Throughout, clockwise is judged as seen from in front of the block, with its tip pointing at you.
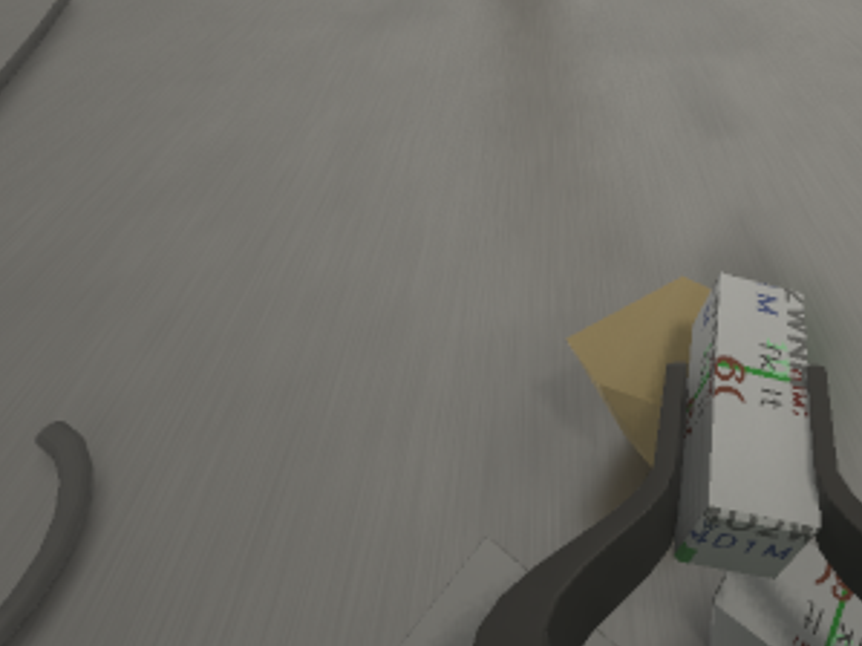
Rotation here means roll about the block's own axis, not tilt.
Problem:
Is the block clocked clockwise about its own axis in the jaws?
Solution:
No

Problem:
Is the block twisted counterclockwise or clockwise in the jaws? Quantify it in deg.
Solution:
Counterclockwise, 20 degrees
